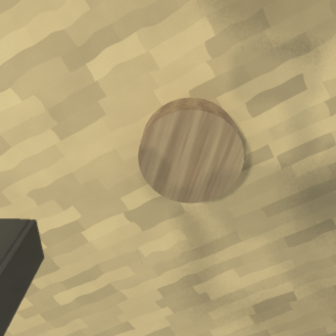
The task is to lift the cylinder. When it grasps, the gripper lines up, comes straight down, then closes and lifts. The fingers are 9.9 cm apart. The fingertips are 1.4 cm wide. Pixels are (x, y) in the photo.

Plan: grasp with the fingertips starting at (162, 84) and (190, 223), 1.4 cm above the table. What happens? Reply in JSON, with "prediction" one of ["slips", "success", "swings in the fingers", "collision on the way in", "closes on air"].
{"prediction": "success"}
